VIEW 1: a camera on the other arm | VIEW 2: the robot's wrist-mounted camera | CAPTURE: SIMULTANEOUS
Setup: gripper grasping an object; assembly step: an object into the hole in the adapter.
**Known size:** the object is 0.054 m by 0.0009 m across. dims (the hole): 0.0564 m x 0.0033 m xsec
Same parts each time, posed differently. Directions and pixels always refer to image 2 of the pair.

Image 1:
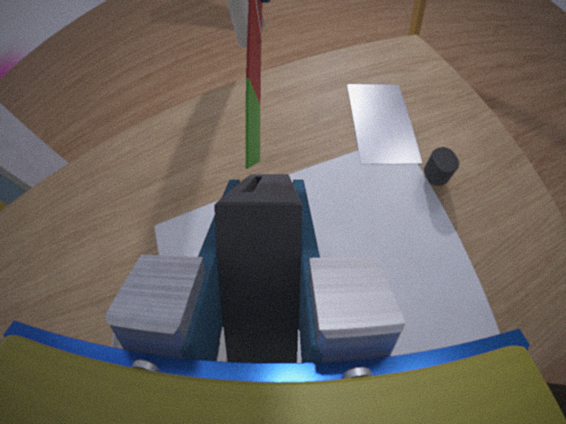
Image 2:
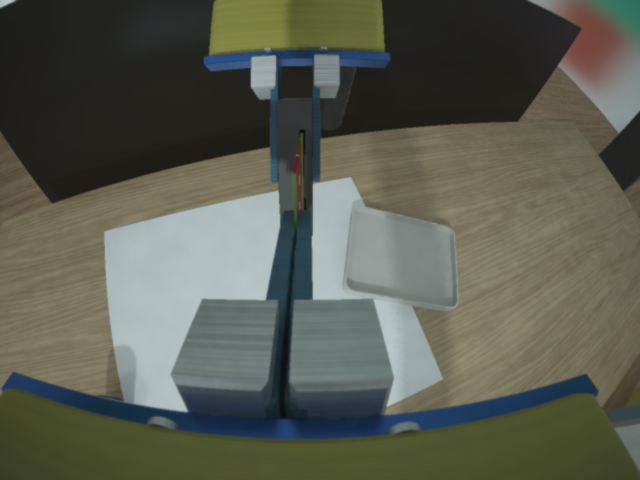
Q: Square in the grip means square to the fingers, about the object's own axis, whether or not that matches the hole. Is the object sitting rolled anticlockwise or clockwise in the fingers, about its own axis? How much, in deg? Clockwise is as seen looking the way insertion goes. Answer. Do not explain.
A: 0.0 deg
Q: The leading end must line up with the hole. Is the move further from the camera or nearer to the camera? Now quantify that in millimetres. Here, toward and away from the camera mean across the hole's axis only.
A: 0.0 mm
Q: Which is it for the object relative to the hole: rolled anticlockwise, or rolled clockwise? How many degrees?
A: 0.0 deg
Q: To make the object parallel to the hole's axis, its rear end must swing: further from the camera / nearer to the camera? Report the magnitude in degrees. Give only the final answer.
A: 0.0 deg
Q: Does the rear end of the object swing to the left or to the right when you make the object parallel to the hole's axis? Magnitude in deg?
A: 0.0 deg
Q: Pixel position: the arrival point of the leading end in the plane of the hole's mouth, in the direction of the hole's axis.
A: (302, 177)

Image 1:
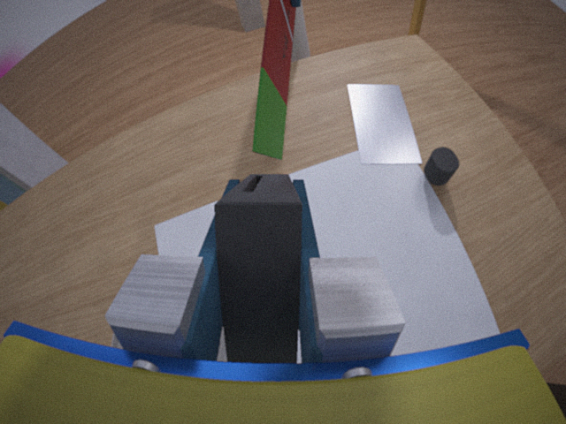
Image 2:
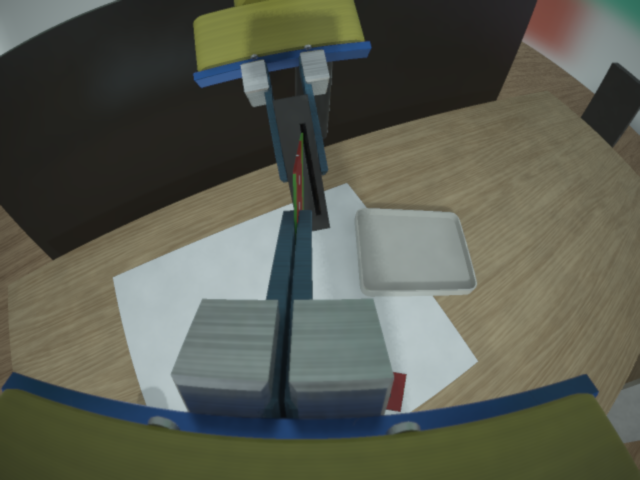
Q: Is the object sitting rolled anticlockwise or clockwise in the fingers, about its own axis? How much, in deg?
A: 0.0 deg
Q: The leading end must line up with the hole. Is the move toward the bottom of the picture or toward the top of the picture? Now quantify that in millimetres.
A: 3.9 mm up
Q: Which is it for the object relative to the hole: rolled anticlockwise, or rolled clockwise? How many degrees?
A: 9.5 deg clockwise
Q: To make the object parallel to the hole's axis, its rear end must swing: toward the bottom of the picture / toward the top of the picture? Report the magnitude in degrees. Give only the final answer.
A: 4.3 deg up
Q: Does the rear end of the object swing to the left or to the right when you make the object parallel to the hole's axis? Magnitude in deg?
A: 4.1 deg right
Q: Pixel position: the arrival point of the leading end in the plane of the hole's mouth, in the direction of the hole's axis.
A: (301, 177)

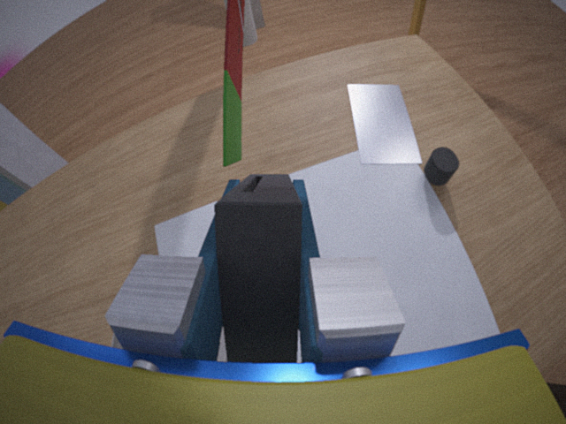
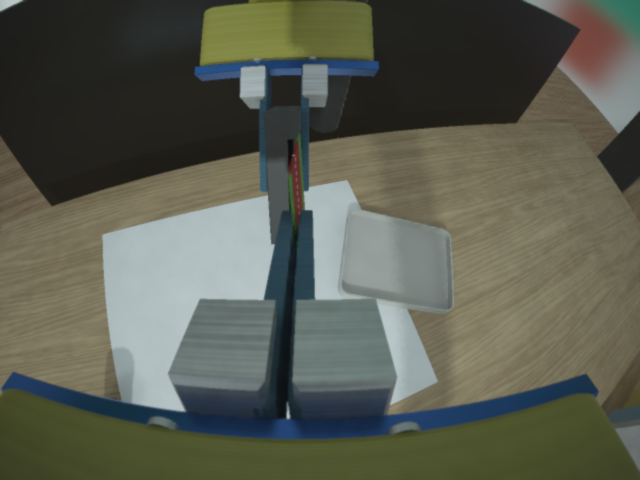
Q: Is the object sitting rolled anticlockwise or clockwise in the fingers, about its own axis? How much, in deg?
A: 2.9 deg anticlockwise
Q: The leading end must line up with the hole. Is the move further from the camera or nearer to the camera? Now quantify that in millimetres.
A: 7.0 mm further
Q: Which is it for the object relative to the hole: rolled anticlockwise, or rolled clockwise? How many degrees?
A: 2.9 deg anticlockwise
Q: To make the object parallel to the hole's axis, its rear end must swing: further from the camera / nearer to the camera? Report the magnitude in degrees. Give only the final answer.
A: 0.0 deg
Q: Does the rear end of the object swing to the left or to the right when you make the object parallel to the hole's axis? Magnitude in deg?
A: 0.0 deg
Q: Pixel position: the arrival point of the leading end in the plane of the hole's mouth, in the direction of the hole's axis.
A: (302, 176)

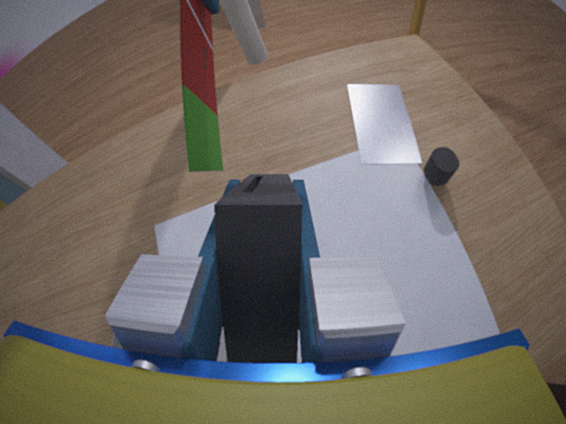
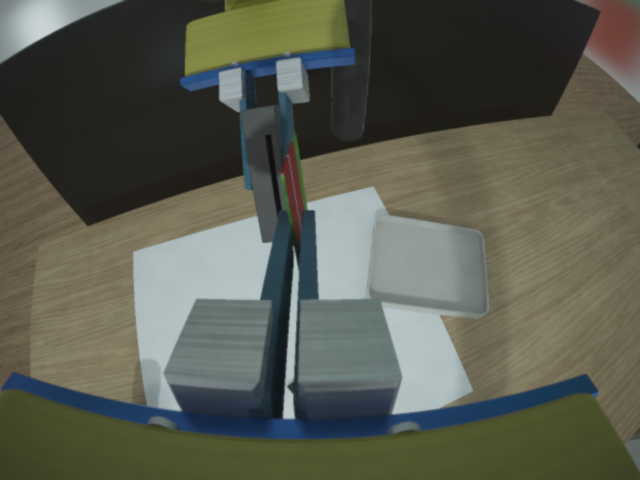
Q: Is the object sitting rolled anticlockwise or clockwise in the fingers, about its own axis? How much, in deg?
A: 7.6 deg anticlockwise
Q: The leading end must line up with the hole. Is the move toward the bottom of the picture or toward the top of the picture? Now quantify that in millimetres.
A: 2.3 mm down
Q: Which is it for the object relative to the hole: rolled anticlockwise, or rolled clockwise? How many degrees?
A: 1.2 deg anticlockwise
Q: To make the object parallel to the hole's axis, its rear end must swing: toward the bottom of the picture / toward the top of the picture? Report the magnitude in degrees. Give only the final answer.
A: 2.8 deg up
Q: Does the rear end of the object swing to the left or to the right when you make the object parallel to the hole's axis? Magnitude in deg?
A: 6.6 deg left
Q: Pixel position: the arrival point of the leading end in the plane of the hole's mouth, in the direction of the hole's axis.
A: (303, 178)

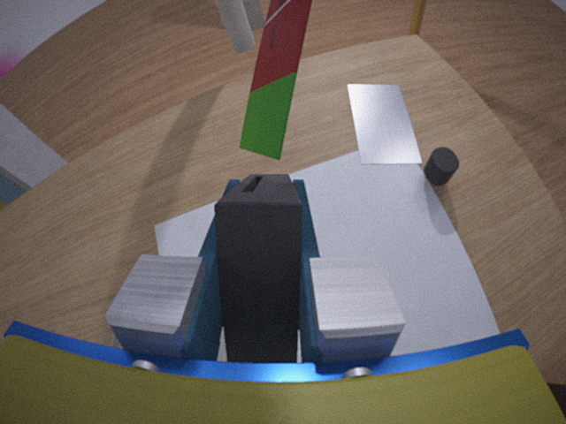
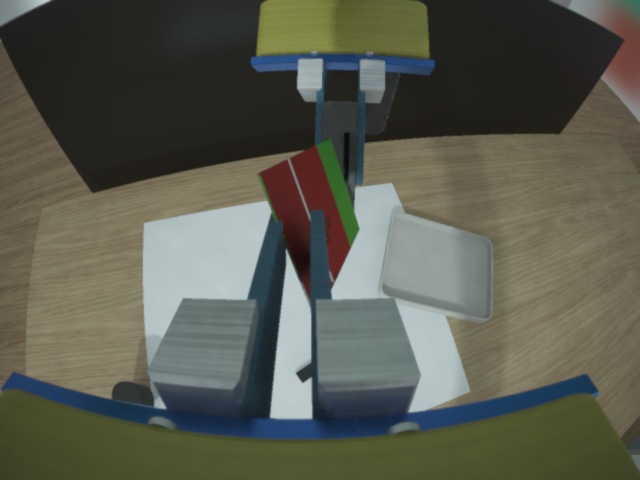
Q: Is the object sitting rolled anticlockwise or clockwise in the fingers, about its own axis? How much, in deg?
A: 19.8 deg anticlockwise
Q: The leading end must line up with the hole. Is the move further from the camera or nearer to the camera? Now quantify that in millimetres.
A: 0.0 mm
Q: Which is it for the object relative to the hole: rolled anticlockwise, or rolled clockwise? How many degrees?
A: 20.0 deg anticlockwise
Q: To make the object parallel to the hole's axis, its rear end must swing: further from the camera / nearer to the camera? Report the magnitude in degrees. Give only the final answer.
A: 0.2 deg further
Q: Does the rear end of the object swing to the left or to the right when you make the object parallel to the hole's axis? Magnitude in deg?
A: 10.5 deg right
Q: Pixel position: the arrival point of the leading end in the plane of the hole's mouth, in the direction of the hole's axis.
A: (345, 180)

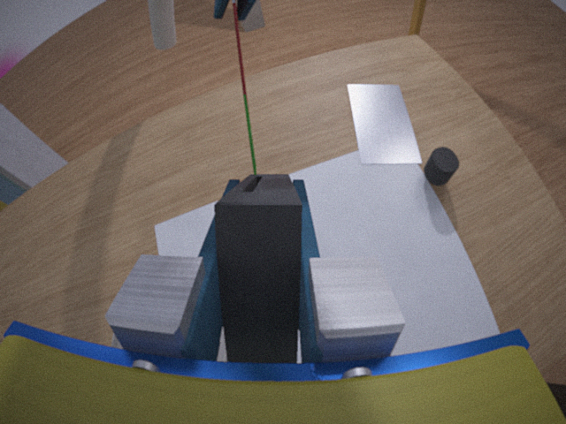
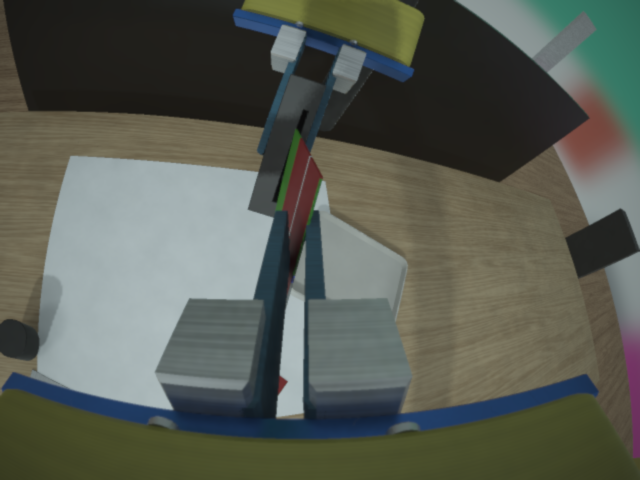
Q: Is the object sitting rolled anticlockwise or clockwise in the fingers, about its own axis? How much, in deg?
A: 15.2 deg clockwise
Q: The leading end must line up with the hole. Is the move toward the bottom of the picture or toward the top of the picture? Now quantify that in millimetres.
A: 9.3 mm up
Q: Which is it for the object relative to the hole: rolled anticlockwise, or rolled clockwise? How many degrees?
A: 4.4 deg anticlockwise
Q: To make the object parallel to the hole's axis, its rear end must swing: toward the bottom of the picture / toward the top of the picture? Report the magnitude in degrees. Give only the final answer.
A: 2.7 deg up
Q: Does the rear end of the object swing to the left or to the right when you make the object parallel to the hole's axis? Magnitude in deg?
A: 7.3 deg left
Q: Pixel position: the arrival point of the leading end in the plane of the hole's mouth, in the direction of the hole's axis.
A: (284, 173)
